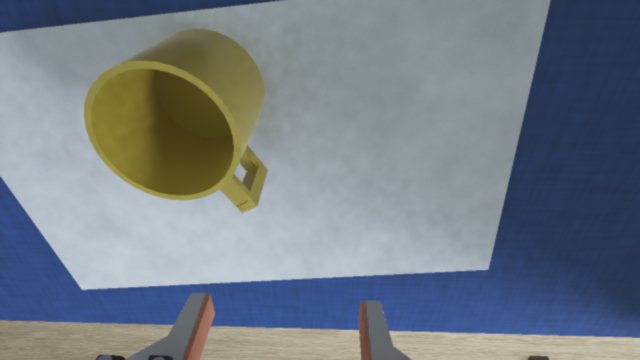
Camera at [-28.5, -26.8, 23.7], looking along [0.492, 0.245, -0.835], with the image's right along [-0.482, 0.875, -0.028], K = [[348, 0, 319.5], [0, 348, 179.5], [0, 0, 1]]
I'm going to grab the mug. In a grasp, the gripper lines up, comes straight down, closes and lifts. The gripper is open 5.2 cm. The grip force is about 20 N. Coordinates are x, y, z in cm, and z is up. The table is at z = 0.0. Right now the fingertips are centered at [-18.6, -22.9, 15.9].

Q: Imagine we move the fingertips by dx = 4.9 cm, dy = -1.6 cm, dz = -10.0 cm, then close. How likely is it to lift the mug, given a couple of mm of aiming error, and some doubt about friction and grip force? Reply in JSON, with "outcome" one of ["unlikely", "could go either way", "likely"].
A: {"outcome": "could go either way"}

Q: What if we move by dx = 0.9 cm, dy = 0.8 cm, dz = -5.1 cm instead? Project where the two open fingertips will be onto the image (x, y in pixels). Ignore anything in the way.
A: [251, 232] and [356, 237]
